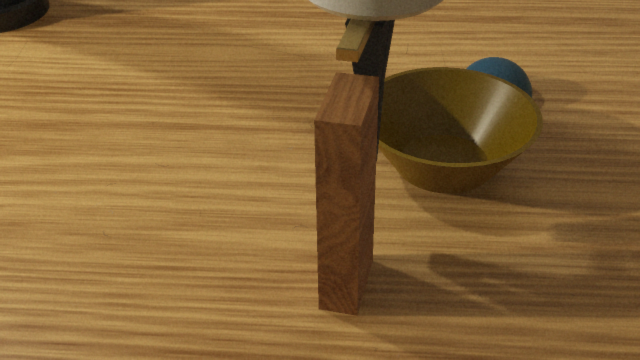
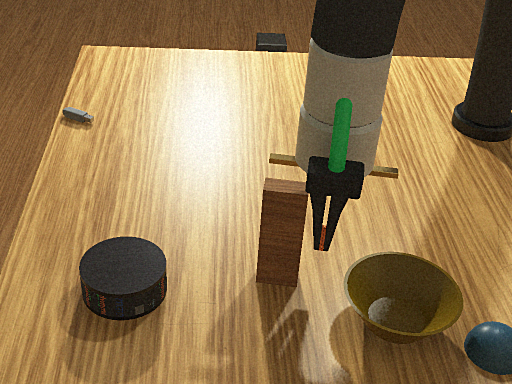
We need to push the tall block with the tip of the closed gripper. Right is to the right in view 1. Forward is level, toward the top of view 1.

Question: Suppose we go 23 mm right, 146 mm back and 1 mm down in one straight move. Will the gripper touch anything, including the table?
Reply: Yes.
